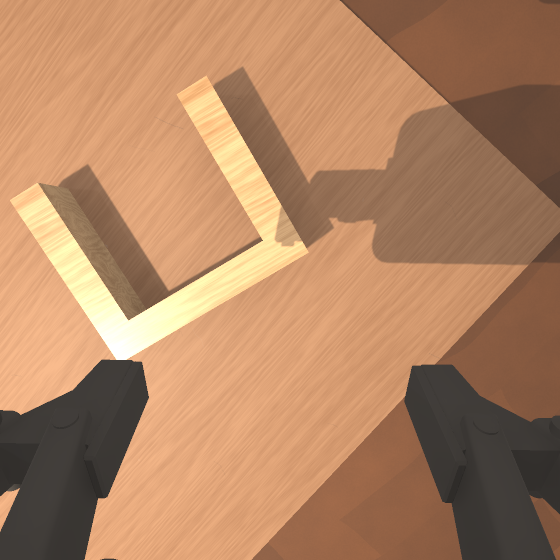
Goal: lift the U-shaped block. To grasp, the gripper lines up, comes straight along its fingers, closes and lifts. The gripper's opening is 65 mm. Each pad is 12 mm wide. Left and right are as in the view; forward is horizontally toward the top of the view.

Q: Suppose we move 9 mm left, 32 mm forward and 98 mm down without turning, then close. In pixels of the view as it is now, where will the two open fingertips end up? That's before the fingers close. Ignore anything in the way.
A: (193, 239) and (325, 241)

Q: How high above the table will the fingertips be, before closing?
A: 10 mm

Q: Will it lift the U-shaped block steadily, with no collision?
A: Yes

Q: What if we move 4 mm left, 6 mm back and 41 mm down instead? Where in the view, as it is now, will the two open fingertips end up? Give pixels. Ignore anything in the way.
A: (175, 351) and (358, 354)

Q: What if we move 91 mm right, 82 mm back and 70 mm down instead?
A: (404, 490) and (545, 491)

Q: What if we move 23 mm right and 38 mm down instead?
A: (251, 336) and (437, 338)

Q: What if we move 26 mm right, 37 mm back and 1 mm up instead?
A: (253, 517) and (504, 521)

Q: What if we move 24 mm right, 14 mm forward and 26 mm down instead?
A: (249, 303) and (457, 306)

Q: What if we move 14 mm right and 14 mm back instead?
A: (204, 432) and (460, 436)

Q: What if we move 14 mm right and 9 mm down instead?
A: (210, 365) and (448, 369)
